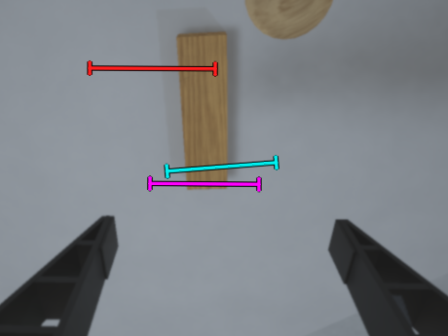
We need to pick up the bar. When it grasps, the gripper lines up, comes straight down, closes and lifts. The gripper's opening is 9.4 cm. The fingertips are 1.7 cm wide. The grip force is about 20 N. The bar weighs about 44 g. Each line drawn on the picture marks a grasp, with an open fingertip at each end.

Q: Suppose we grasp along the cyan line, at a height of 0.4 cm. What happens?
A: It's held firmly, and lifts cleanly.
